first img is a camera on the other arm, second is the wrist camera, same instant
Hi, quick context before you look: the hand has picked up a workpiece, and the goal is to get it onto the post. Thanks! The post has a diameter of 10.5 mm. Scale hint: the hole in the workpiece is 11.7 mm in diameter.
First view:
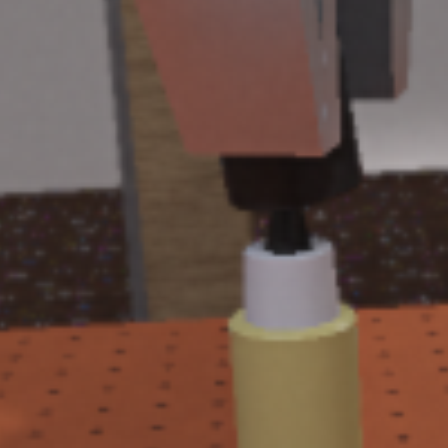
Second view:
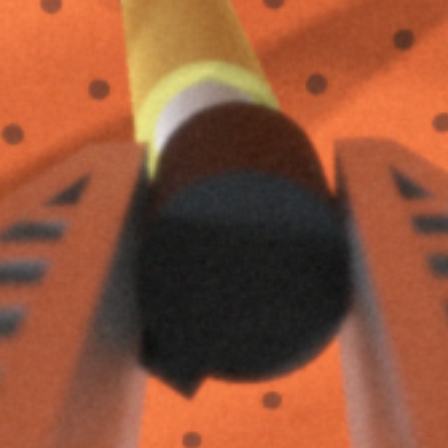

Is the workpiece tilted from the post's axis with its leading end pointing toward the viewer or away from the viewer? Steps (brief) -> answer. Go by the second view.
Leading end at (238, 185)
30 mm back along its center line: (245, 276)
If it were straight, that would be at (279, 318)
The difference has a component of 47.7 px toward the viewer
At about 13.69 px/mm, that's 47.7 / 13.69 = 3.5 mm
Its tail end leans asin(3.5 / 30) = 7° that way, so its leading end points away from the viewer
So: away
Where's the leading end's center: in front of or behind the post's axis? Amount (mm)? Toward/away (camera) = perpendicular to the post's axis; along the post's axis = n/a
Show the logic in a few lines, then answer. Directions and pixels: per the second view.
The second view: leading end at (238, 185), post at (222, 175)
The first view: leading end at (296, 191), post at (286, 203)
Let g be the gap along the axis, d the offset away from the second view's camera, and s the offset to the right in the second view
s ≈ 1.1 mm
In the second view it looks 1.2 mm out along the axis: 0.3 g + 0.95 d - 0.01 s = 1.2
In the first view it looks 1.2 mm out along the axis: 0.97 g - 0.05 d + 0.23 s = 1.2
Solving: g = 1.0 mm, d = 1.0 mm
So: behind, 1.0 mm
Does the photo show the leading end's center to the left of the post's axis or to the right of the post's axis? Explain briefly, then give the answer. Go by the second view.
Leading end at (238, 185), post at (222, 175)
Gap along the axis ≈ 1.0 mm
Pushed straight on, it lands at (237, 181)
Its miss has a component of 12.7 px to the right
Scale that way ≈ 11.53 px/mm
Offset = 12.7 / 11.53 = 1.1 mm
So: right
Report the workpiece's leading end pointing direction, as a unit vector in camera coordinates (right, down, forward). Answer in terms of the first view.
[0.18, 0.93, 0.32]
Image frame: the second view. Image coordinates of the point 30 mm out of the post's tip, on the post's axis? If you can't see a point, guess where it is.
(258, 304)
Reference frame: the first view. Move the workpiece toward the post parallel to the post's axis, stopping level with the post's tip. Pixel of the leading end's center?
(296, 200)
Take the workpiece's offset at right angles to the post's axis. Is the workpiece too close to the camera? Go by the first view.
No.
